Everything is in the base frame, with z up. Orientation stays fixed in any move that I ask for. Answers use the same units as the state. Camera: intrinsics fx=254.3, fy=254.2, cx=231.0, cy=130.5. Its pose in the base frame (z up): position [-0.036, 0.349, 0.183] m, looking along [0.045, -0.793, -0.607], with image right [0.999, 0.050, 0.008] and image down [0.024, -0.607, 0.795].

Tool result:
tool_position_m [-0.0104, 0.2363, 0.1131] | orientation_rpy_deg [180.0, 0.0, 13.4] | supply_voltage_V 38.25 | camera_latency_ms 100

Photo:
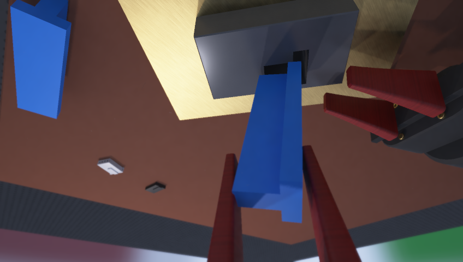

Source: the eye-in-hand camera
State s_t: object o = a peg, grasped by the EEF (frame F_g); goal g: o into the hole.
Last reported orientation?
[180.0, 0.0, 13.4]
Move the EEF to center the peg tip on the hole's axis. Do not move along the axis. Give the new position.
[-0.0060, 0.2403, 0.1131]
